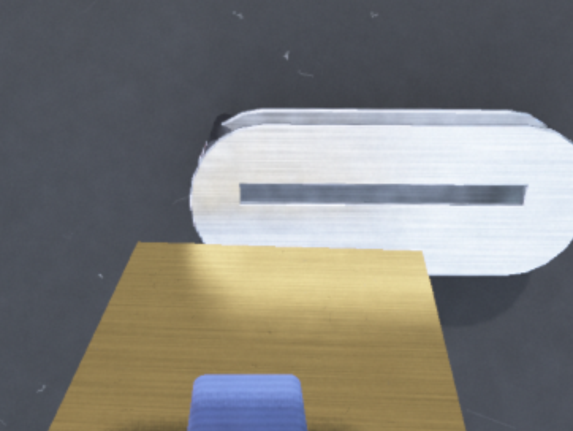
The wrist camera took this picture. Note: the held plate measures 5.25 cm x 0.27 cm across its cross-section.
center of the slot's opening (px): (382,195)
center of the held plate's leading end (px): (278,252)
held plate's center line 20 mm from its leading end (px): (272,305)
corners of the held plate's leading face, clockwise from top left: (137,241), (422,249), (420,263), (139,255)
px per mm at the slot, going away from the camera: 5.2
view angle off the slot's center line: 17.6°
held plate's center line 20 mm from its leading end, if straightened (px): (279,295)
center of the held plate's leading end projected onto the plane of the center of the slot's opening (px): (278,237)
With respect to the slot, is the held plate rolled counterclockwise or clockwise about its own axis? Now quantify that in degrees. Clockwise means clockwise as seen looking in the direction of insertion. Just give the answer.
0.0°
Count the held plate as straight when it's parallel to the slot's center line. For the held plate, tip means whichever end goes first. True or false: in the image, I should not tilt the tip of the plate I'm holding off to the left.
False
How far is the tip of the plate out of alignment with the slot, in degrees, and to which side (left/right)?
4.4 degrees, right
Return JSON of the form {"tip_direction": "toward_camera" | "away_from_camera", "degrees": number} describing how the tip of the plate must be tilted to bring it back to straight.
{"tip_direction": "away_from_camera", "degrees": 4.4}
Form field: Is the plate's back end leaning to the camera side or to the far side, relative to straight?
The back end leans 4.4° to the far side.
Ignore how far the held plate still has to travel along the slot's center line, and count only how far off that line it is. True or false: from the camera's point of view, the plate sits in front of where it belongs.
False
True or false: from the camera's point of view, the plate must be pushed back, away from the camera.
False
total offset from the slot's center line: 2.13 cm
